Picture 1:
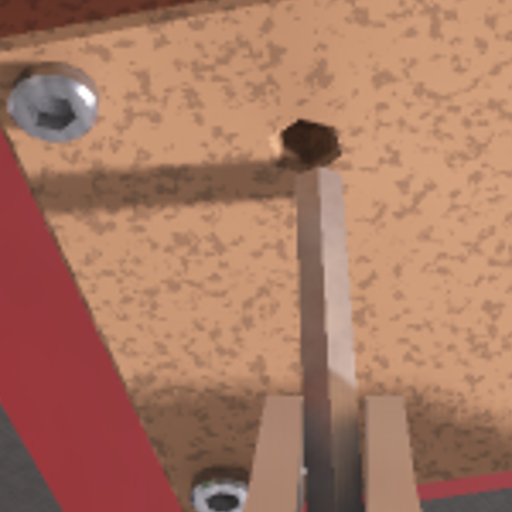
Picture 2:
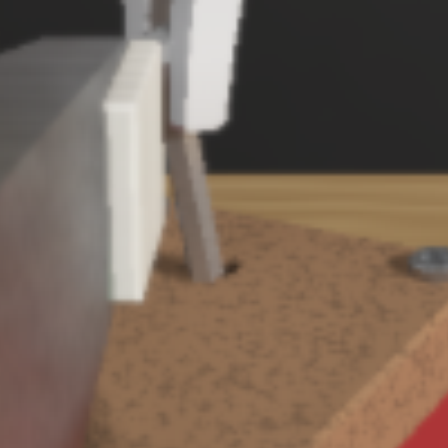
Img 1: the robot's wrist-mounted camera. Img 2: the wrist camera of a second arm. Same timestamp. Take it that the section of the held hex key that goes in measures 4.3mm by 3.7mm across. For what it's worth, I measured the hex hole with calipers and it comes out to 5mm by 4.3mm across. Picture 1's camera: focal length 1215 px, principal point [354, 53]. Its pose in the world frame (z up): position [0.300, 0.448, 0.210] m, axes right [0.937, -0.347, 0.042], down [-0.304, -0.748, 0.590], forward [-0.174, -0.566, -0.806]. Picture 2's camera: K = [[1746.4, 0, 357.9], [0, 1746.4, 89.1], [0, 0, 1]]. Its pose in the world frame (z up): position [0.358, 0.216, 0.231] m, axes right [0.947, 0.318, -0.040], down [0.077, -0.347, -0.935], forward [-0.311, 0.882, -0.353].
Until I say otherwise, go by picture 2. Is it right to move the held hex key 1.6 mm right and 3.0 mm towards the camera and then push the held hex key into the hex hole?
No. That move goes the wrong way. Swing the held hex key's tail end 5 degrees right and 7 degrees away from the camera, pivoting on its tip. Twist it 11 degrees counterclockwise, as seen from its tail end. Shift the held hex key 1.6 mm right and 3.0 mm away from the camera. Then guide it straight in.
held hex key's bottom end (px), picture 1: [318, 181]
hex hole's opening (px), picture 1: [305, 146]
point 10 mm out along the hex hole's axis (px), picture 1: [306, 237]
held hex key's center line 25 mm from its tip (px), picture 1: [333, 479]
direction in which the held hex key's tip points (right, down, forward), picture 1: [-0.06, -0.70, 0.71]
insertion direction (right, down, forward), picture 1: [-0.04, -0.59, 0.81]
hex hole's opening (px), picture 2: [219, 265]
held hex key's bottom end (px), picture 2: [206, 274]
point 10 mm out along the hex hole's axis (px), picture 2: [213, 189]
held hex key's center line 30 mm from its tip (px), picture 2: [163, 51]
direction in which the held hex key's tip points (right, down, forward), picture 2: [0.12, 0.88, 0.47]
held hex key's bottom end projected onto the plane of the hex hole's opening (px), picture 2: [206, 277]
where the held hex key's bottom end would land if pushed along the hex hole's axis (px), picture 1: [318, 177]

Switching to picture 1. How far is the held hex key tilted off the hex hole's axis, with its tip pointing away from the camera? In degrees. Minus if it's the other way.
-9

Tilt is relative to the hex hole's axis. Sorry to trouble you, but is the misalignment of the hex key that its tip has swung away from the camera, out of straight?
No
